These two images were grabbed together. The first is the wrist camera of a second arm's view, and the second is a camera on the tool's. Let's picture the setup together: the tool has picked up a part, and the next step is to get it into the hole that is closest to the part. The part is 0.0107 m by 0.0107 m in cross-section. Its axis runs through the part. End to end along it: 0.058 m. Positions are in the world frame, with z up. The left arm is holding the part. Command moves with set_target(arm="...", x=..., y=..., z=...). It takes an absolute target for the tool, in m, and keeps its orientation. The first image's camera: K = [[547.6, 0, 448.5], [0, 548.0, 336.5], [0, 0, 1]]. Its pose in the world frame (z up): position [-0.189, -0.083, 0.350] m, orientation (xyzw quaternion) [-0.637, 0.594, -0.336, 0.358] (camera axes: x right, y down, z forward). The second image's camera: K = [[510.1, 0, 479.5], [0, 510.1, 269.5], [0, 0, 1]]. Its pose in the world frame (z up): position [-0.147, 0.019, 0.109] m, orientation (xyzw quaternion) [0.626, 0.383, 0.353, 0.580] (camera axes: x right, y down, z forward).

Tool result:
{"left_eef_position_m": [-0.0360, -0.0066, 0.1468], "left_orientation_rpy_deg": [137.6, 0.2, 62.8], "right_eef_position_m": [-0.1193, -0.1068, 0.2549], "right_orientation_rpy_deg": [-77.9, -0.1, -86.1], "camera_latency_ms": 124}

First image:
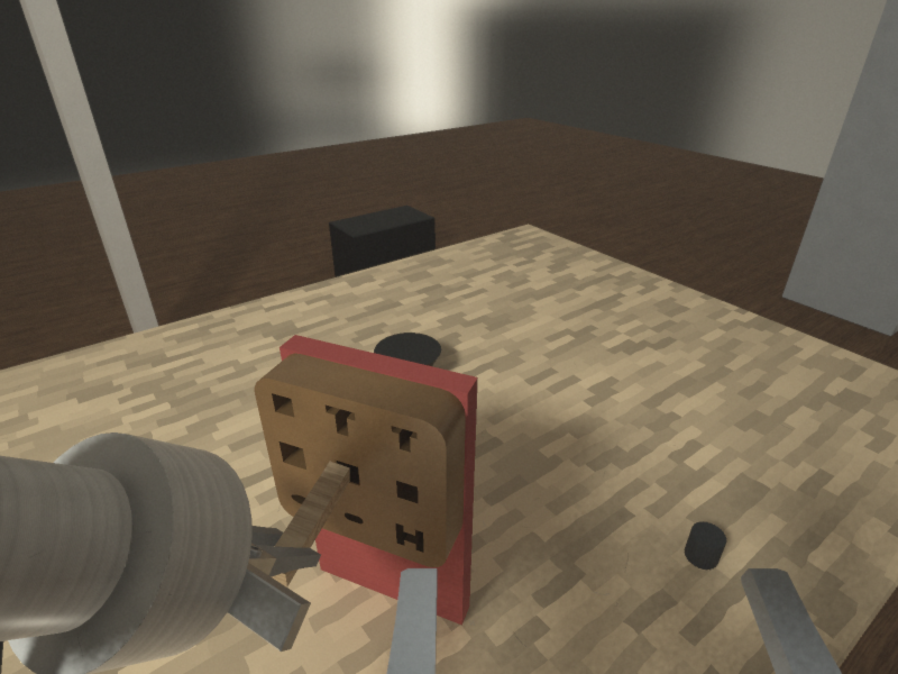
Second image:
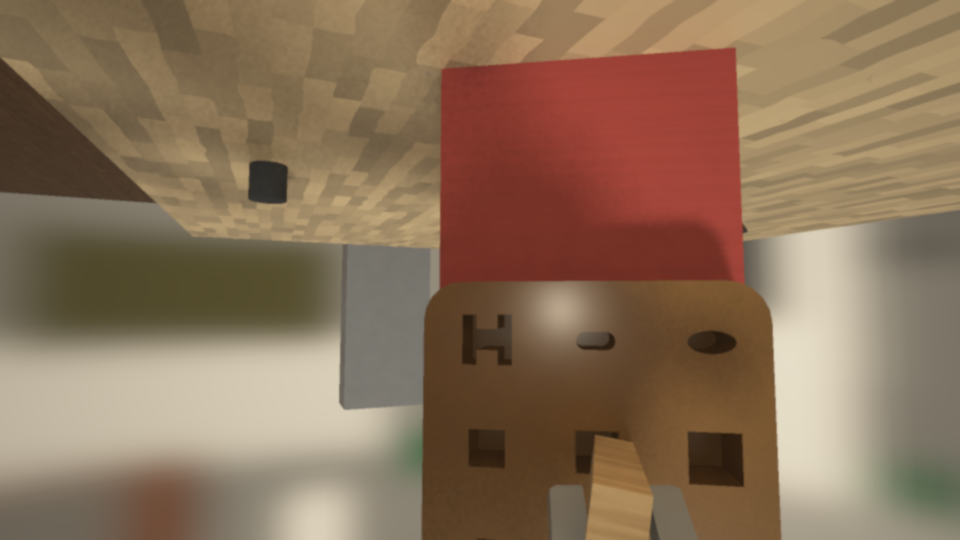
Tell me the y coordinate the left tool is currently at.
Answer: -0.0066 m

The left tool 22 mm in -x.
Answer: set_target(arm="left", x=-0.0580, y=-0.0066, z=0.1468)
